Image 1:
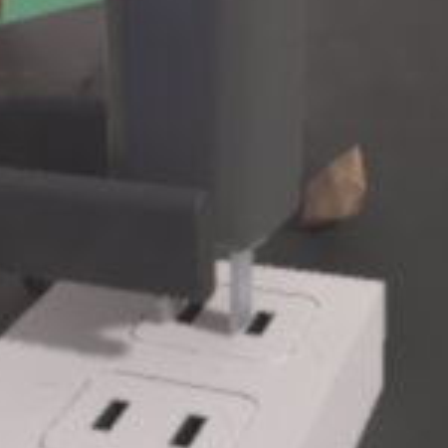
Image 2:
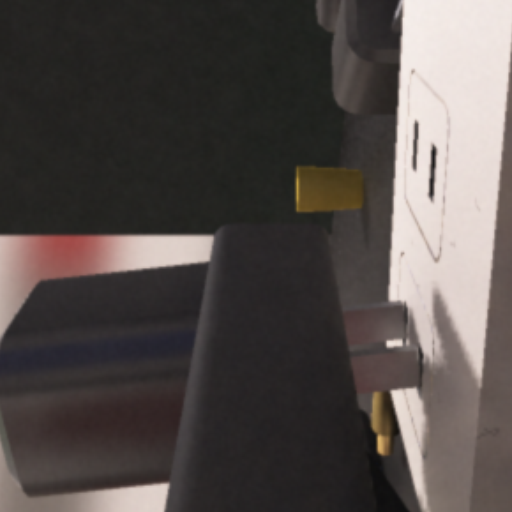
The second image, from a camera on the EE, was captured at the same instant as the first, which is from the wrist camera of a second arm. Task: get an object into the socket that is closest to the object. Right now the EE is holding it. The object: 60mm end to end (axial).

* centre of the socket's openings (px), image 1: (224,317)
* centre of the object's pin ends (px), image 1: (206,320)
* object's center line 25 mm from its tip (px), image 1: (205,180)
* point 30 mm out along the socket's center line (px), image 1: (214,156)
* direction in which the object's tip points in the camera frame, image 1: [0.03, 0.94, 0.35]
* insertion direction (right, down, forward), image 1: [0.10, 0.89, 0.44]
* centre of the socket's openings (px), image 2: (412,347)
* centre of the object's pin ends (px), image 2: (412,341)
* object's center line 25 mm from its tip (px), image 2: (251,358)
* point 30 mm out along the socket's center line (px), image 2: (222,349)
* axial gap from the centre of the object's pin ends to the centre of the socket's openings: 0.6 mm
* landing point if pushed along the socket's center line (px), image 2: (415,341)
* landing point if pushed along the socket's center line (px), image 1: (206,323)

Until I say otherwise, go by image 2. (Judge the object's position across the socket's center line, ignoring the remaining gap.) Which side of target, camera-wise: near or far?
Near.

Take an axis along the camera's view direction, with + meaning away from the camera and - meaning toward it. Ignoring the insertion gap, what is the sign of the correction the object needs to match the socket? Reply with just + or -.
+

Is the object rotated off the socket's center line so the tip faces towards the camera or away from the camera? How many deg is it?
5° towards

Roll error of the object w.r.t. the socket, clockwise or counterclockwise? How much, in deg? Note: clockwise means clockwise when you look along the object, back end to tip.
1° clockwise

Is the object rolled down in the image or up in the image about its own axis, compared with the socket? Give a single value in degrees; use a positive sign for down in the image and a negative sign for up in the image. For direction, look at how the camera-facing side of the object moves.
1

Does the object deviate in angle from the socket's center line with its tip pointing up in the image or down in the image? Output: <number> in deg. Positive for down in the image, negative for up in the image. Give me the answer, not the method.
-6

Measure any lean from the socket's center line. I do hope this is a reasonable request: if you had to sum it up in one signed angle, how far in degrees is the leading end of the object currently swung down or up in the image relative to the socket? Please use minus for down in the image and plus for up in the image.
+6°

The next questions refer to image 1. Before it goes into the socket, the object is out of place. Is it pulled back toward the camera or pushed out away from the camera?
Pulled back
